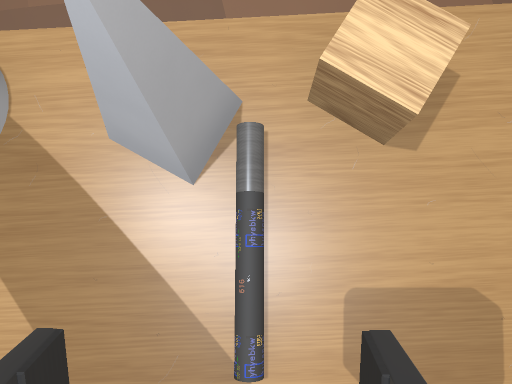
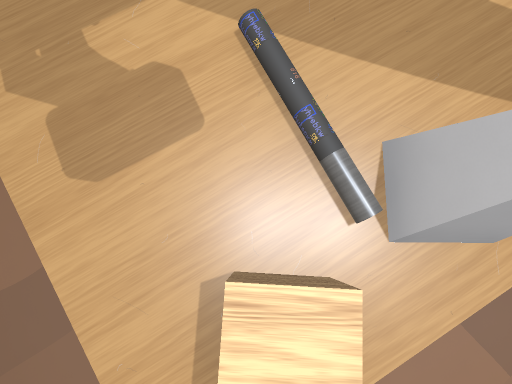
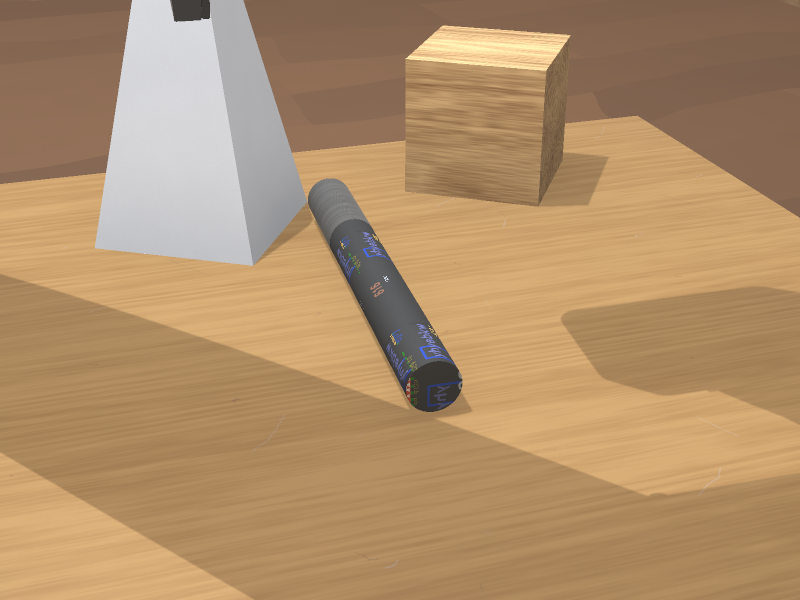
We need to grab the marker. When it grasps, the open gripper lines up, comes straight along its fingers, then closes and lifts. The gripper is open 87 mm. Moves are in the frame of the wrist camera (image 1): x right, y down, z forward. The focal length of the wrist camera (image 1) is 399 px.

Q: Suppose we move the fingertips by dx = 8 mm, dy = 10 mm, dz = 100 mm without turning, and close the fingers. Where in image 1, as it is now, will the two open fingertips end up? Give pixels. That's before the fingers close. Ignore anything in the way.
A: (168, 302) and (326, 302)

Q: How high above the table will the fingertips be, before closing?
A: 9 mm

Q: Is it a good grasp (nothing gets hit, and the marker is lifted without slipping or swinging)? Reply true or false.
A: true
